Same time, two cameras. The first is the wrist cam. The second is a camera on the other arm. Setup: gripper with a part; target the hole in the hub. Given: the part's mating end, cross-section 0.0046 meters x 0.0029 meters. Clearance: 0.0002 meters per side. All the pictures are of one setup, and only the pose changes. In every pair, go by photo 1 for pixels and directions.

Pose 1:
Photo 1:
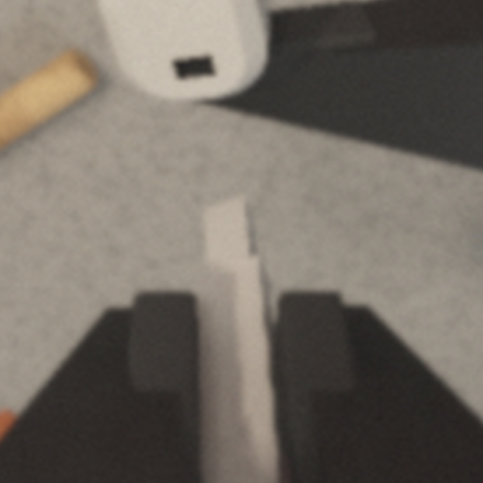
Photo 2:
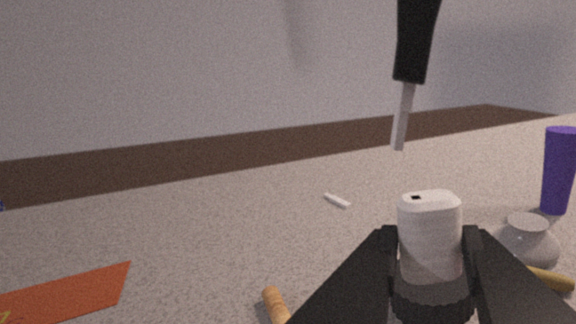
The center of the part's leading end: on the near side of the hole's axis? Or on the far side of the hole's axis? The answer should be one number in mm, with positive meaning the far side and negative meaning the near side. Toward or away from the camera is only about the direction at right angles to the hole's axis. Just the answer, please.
4.9
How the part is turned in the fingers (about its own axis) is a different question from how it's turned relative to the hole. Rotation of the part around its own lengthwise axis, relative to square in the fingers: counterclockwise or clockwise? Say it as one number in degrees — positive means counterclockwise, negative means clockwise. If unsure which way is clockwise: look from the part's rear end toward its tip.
22
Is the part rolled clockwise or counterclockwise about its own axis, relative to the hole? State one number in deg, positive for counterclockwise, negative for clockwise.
10
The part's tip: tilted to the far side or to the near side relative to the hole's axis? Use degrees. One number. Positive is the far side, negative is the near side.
13
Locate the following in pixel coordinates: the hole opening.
[194, 67]

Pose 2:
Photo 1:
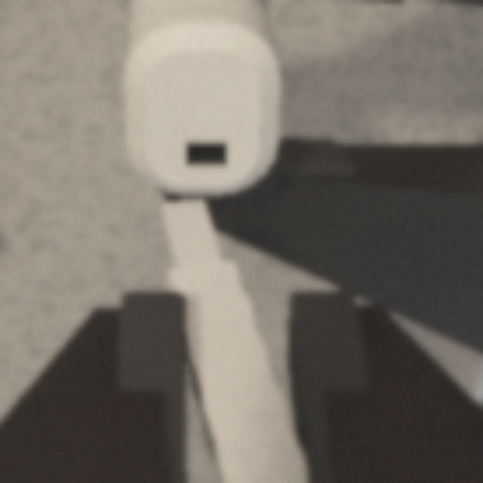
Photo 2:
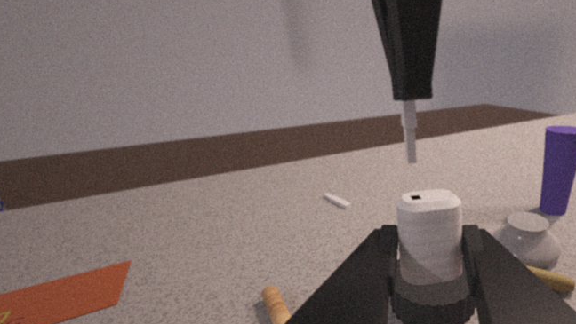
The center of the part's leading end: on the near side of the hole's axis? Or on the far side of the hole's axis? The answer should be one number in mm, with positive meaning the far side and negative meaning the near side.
0.3
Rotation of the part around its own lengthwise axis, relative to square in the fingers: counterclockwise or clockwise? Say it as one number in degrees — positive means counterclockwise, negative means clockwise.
0
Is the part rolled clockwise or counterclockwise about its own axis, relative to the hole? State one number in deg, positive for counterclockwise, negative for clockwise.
0
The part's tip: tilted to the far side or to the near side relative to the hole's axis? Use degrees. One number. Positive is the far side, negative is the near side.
-2
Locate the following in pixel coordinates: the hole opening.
[206, 154]

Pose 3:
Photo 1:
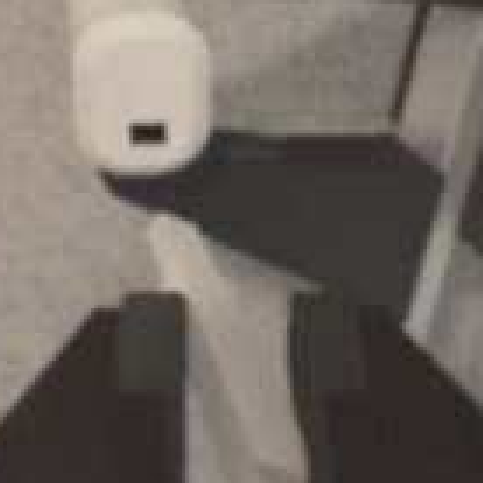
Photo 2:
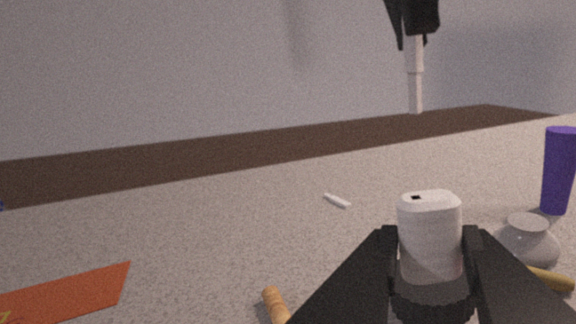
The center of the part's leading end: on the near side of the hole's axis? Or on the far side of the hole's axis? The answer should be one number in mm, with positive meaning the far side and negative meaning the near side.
-1.4
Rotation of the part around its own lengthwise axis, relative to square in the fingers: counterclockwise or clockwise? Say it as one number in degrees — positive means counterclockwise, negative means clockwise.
-31
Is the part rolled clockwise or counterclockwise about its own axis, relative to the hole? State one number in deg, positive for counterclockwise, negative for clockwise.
-31
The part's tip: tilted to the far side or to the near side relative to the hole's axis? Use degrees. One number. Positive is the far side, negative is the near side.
-1
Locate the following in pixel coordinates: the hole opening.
[148, 133]
